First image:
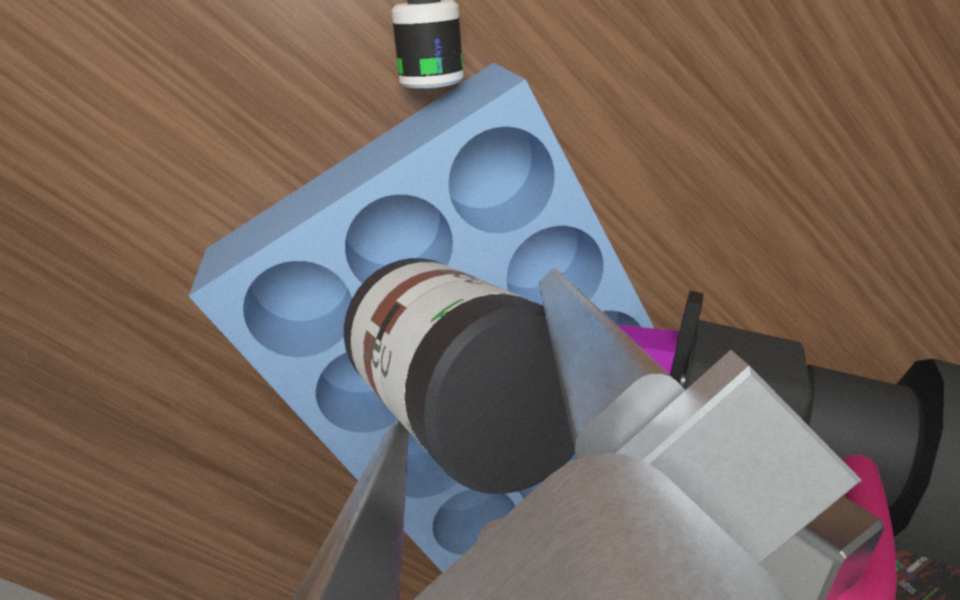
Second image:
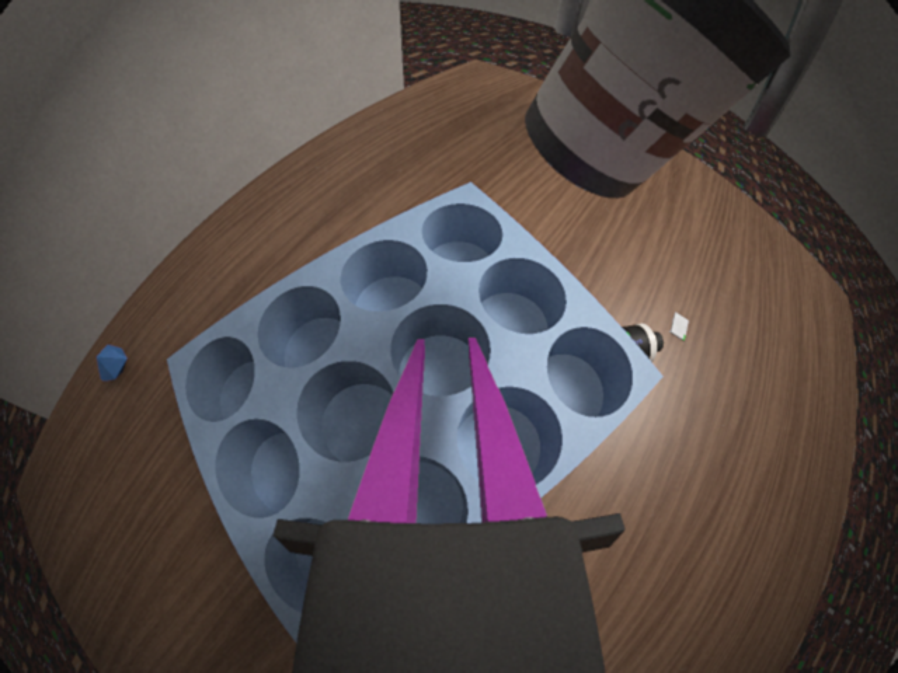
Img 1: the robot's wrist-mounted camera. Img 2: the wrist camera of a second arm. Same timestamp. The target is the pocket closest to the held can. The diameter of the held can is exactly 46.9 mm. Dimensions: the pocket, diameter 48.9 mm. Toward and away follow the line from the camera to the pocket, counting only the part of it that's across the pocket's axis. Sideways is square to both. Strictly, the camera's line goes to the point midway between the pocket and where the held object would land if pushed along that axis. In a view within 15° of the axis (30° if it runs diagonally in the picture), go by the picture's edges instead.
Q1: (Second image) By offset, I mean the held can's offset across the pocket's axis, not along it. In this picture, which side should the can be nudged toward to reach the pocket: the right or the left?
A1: It should be nudged toward the left.
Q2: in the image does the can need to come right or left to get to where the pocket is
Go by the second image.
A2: left
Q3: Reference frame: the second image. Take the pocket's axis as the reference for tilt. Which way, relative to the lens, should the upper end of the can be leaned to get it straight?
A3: Away from the lens
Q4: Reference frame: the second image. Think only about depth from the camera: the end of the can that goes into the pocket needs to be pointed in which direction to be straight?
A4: Toward the camera
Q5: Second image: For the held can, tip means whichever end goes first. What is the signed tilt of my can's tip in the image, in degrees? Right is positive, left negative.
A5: -17°
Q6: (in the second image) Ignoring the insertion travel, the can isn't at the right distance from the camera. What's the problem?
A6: It's too far from the camera.
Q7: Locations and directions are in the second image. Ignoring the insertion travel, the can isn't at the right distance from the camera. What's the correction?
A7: Bring it closer to the camera.
